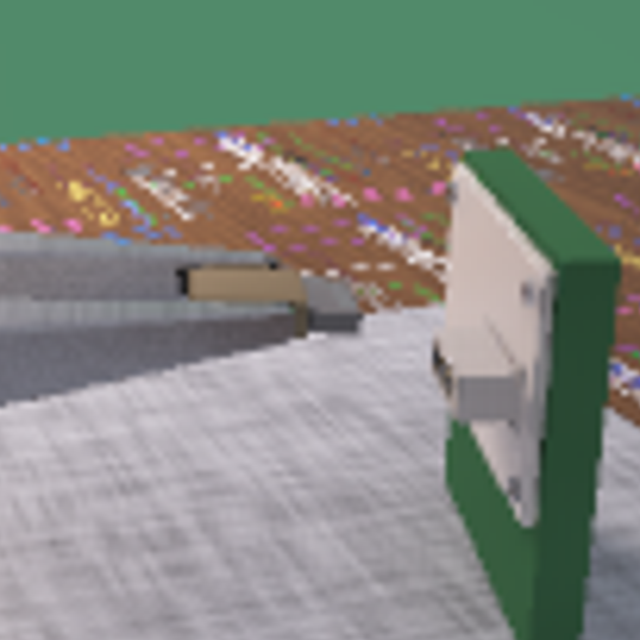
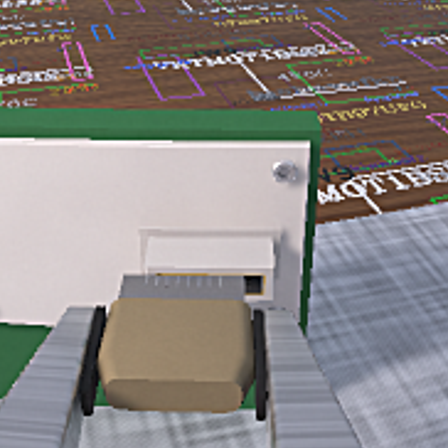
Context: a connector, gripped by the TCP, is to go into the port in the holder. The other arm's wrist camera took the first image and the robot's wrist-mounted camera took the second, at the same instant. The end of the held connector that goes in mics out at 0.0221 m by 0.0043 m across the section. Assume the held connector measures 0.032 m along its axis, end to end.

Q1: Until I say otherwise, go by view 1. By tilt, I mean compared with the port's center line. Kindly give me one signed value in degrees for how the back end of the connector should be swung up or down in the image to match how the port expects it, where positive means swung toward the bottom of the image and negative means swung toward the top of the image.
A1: +4°
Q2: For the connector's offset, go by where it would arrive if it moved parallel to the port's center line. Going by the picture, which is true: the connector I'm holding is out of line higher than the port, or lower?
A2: higher
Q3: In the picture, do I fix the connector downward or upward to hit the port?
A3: Fix it downward in the picture.
